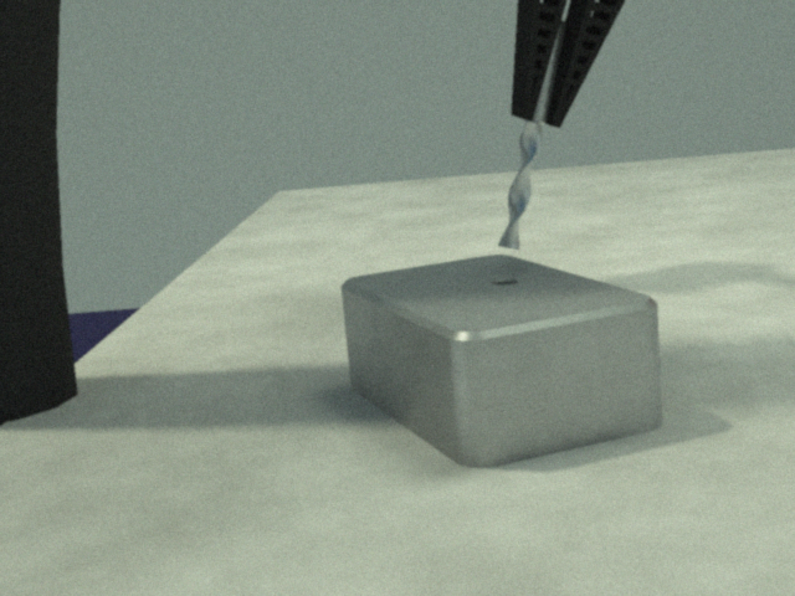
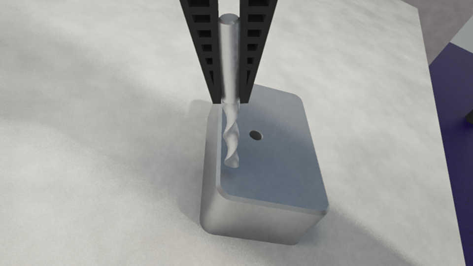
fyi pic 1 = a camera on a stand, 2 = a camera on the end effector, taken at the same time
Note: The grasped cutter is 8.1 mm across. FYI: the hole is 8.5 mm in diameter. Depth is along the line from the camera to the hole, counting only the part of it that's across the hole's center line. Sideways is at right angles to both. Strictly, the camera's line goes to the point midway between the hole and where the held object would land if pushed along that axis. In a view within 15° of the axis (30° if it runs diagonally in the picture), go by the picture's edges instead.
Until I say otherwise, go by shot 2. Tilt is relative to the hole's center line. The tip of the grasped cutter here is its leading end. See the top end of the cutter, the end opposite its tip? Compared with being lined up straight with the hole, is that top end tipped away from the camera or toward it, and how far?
Toward the camera, 7 degrees.
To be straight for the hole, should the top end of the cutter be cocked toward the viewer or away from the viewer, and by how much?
Away from the viewer, 7°
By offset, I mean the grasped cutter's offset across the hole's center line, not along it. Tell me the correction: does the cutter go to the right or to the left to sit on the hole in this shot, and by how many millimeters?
To the right, 5 millimeters
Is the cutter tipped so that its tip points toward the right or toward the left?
Its tip points toward the right.
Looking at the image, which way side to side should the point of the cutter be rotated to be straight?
Left
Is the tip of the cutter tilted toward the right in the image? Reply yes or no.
yes
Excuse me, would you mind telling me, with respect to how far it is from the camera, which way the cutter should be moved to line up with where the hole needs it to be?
Farther from the camera
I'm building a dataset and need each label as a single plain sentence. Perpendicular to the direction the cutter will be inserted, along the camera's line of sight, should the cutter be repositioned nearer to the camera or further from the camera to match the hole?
It should be repositioned further from the camera.
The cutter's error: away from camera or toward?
Toward the camera.
